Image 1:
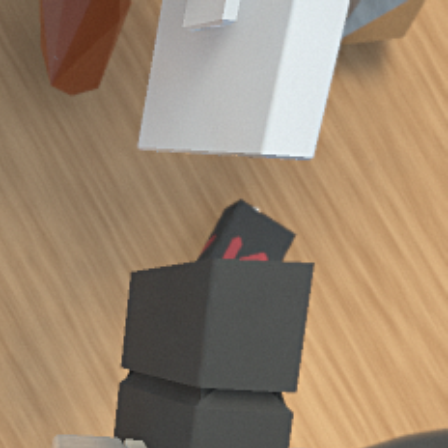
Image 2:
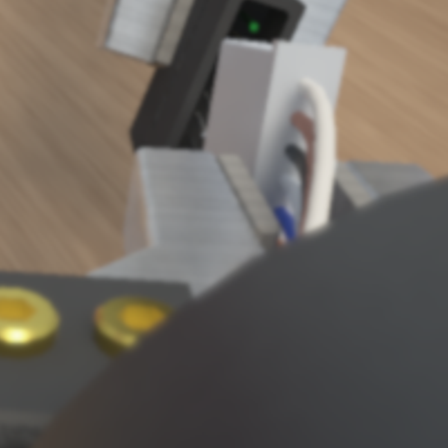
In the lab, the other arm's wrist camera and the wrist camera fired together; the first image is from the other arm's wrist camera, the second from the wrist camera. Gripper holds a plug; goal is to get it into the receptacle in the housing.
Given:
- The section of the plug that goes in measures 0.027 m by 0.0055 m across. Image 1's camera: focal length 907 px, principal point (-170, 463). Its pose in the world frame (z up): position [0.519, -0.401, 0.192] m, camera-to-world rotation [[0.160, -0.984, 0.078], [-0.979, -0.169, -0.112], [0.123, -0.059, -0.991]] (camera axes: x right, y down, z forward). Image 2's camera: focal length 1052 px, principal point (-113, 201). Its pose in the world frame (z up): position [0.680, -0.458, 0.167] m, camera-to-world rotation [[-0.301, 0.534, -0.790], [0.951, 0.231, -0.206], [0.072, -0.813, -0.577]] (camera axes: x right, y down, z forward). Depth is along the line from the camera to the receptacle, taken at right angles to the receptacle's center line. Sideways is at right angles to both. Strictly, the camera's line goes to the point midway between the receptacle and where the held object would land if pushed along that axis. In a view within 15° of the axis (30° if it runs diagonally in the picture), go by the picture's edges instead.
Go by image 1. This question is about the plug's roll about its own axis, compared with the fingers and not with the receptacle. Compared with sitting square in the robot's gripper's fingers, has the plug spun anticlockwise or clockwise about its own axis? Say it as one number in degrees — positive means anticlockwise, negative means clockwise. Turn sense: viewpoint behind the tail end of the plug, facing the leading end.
-3
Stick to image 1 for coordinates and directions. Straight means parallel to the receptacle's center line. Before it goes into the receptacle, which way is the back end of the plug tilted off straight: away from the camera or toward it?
The back end is tilted 9° toward the camera.
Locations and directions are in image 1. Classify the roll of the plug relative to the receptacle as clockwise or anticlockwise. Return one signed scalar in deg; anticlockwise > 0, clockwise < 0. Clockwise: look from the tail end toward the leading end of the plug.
12
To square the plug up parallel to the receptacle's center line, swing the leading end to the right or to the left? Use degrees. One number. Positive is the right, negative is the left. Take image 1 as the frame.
5
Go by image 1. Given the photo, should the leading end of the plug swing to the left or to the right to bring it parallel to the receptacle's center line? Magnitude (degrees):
right, 5°
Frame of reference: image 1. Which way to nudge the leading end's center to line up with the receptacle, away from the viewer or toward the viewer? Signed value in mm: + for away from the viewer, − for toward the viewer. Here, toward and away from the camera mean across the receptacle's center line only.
-2.7
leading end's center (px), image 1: (214, 154)
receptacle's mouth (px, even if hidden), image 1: (208, 268)
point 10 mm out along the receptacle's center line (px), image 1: (220, 171)
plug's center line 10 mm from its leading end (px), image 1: (234, 53)
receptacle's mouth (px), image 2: (221, 106)
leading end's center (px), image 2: (226, 155)
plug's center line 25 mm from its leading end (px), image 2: (277, 193)
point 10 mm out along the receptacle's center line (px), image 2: (233, 129)
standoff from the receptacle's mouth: 12.2 mm
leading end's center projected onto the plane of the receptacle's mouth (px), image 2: (211, 126)
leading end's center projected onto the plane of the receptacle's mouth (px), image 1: (200, 269)
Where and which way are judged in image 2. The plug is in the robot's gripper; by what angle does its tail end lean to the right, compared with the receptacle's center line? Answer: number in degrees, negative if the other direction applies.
7
